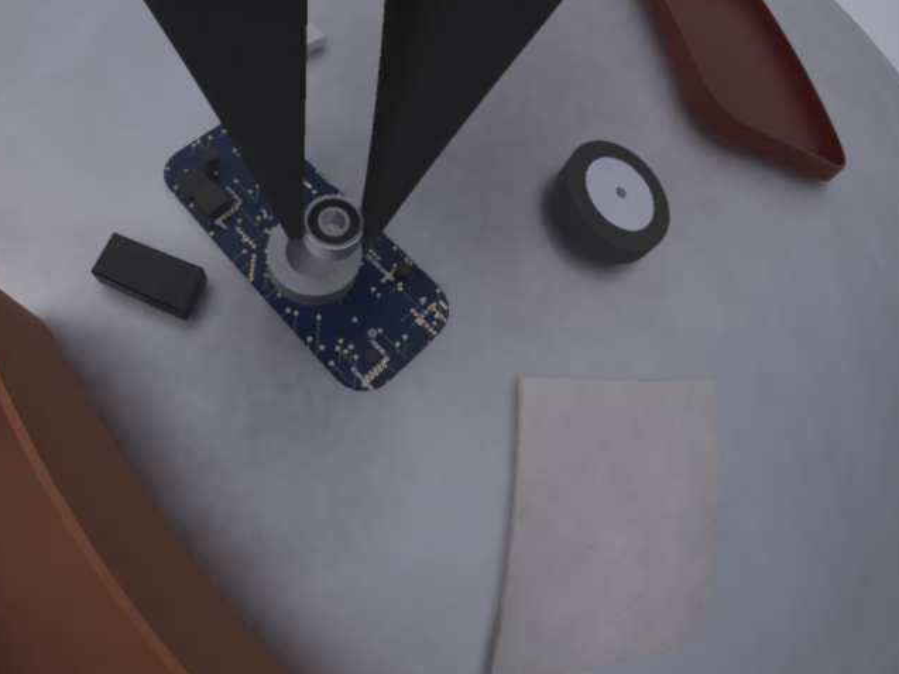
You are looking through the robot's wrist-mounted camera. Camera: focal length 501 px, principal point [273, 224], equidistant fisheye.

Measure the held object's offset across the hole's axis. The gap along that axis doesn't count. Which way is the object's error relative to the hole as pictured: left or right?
Right

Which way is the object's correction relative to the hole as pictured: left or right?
Left

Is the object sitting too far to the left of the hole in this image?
No

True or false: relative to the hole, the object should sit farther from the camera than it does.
False

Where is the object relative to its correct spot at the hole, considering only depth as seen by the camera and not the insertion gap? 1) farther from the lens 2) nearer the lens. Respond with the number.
1
